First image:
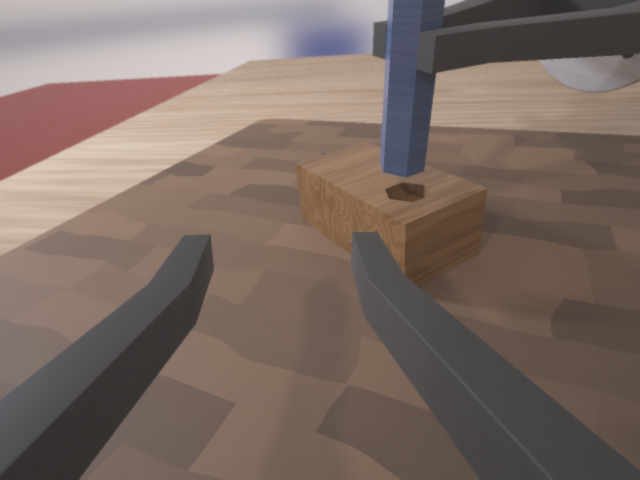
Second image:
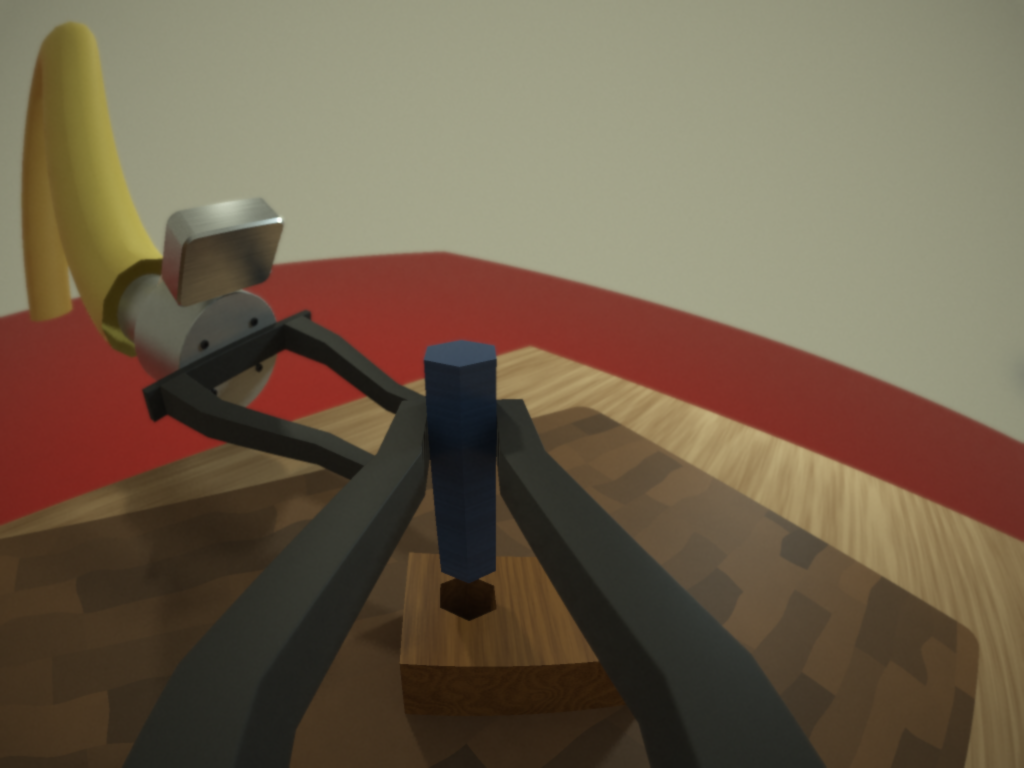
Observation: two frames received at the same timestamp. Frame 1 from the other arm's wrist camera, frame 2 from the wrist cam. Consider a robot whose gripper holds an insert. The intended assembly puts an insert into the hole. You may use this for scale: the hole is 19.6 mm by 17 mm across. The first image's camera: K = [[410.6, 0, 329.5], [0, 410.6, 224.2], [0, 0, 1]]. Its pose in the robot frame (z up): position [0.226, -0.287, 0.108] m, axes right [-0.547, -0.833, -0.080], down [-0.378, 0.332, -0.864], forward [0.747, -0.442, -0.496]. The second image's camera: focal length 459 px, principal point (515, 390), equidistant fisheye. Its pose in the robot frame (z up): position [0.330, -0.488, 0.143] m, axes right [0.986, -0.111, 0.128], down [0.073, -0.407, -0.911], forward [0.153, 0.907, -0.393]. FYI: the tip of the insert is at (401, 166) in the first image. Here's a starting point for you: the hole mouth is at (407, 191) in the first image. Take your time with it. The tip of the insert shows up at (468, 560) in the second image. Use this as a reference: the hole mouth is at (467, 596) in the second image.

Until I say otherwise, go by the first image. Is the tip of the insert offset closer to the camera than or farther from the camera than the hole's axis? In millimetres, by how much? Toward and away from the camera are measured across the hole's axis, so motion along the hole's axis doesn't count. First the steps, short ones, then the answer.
The first image: lower end at (401, 166), hole at (407, 191)
The second image: lower end at (468, 560), hole at (467, 596)
Let g be the gap along the axis, d the offset away from the first image's camera, and s the offset to the right in the first image
s ≈ -2.4 mm
In the first image it looks 10.0 mm out along the axis: 0.9 g + 0.43 d = 10.0
In the second image it looks -0.9 mm across the axis (right is positive): 0.81 d - 0.59 s = -0.9
Solving: g = 12.5 mm, d = -2.9 mm
Final answer: 2.9 mm closer

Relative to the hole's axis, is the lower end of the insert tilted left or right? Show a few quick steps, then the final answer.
Lower end at (401, 166)
50 mm back along its center line: (413, 27)
If it were straight, that would be at (402, 26)
The difference has a component of 11.1 px right
At about 3.1 px/mm, that's 11.1 / 3.1 = 3.6 mm
Its top leans asin(3.6 / 50) = 4° that way, so its lower end points left
Final answer: Left

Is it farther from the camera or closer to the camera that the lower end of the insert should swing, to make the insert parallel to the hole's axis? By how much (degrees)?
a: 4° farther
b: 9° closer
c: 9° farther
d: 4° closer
d
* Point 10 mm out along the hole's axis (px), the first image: (407, 169)
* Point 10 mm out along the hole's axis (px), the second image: (470, 575)
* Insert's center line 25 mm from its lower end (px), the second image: (465, 494)
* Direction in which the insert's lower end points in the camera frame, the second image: [-0.02, 0.91, 0.41]
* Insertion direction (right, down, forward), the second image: [-0.13, 0.91, 0.39]
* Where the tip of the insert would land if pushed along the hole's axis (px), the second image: (465, 587)
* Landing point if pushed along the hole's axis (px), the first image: (401, 194)
